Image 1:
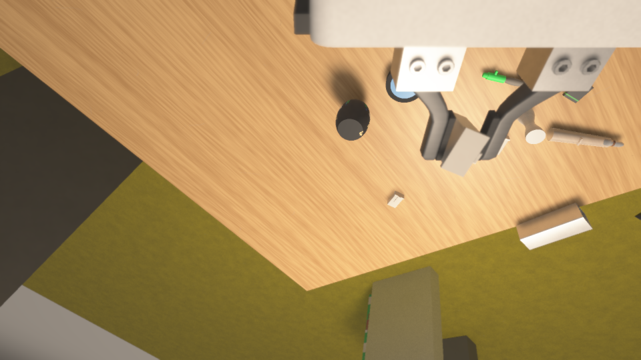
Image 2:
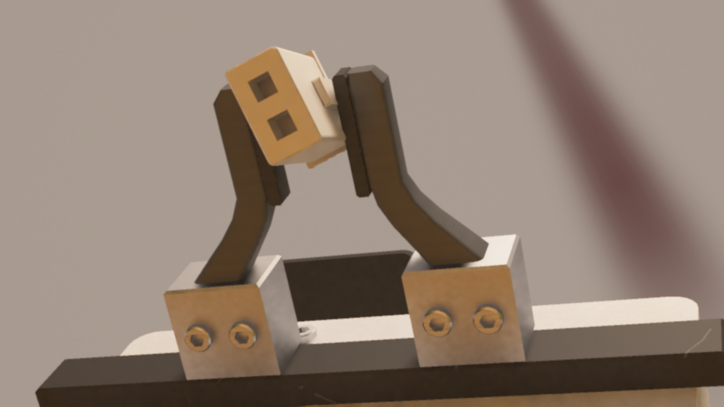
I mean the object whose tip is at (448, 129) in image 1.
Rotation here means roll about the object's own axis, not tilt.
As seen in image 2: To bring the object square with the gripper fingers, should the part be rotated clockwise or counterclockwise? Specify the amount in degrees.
21 degrees clockwise
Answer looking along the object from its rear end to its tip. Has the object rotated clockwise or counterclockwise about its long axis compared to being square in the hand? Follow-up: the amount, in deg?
21 degrees clockwise
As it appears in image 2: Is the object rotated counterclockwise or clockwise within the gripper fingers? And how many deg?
21 degrees counterclockwise
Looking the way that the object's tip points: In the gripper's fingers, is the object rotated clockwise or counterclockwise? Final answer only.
clockwise
